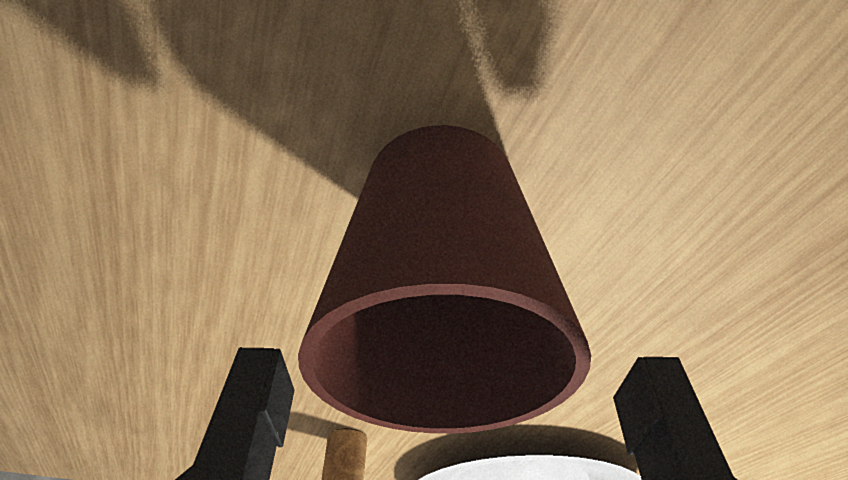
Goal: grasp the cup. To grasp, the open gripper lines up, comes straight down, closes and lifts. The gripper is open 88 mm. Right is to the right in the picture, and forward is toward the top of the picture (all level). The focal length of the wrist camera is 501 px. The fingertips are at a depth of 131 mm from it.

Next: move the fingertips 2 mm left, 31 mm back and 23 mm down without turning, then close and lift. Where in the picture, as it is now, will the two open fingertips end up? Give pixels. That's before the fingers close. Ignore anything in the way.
[313, 354] and [573, 359]

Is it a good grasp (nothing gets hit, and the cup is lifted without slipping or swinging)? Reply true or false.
false

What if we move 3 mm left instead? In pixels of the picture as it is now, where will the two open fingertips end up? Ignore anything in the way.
[275, 369] and [611, 377]

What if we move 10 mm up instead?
[280, 406] and [634, 414]
